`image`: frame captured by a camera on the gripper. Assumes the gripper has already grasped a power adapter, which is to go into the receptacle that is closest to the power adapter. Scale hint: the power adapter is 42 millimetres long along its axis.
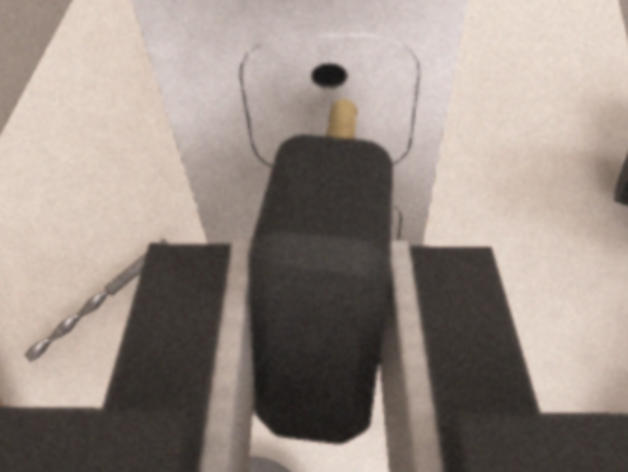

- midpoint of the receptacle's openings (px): (330, 112)
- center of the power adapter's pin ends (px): (341, 157)
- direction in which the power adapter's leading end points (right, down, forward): [0.12, -0.55, 0.83]
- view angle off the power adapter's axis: 35.7 degrees
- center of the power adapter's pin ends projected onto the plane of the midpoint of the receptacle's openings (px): (340, 107)

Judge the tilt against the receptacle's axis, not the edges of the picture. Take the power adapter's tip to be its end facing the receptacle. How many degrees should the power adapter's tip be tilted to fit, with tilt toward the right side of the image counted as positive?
-5.3°

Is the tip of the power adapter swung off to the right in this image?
Yes.

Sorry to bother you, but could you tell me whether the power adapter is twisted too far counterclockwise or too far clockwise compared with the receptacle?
Clockwise

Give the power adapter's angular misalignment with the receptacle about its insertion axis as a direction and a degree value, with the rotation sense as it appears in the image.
clockwise 2.5 deg

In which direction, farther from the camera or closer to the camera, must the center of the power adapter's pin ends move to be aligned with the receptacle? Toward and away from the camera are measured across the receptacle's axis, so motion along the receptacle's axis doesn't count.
farther

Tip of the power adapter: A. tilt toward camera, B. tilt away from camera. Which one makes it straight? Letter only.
A

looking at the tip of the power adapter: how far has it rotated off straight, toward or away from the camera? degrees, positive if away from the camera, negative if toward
+17.6°
